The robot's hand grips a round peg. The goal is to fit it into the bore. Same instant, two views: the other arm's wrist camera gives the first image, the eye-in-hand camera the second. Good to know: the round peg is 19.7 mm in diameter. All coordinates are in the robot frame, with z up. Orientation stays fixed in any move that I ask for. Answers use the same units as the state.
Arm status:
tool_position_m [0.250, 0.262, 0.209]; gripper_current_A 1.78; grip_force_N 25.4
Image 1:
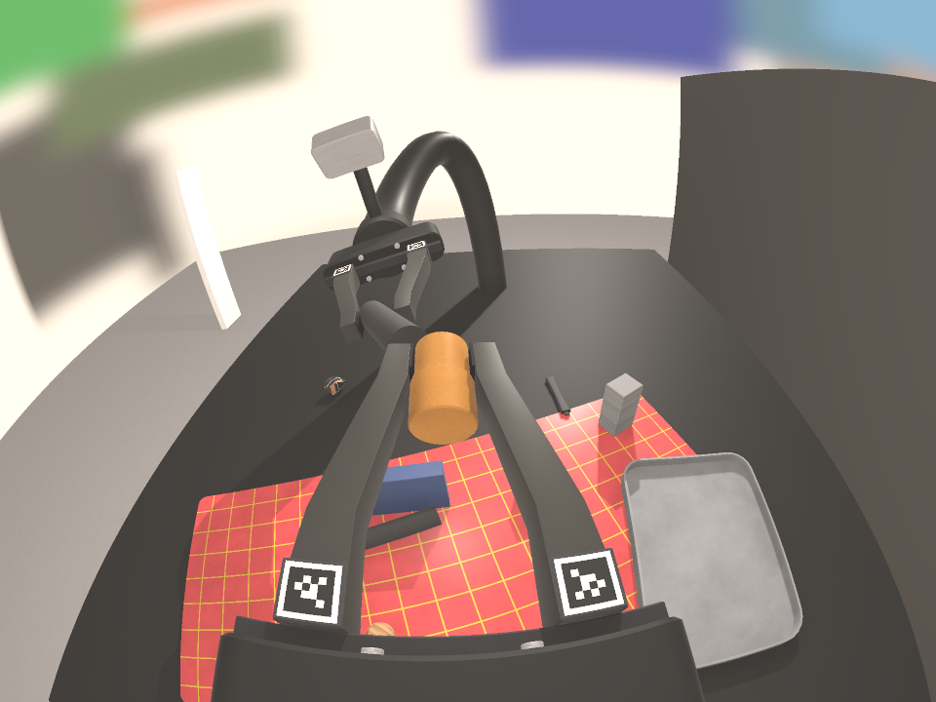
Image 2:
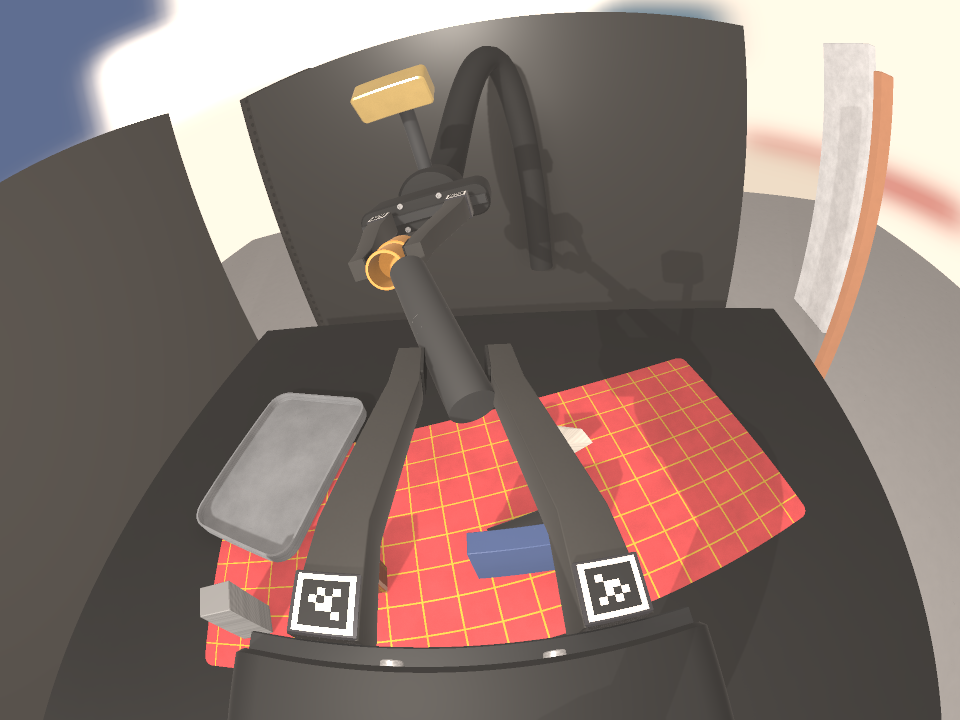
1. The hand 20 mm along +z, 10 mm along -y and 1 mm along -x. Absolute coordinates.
[0.249, 0.252, 0.229]
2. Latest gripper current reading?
1.78 A
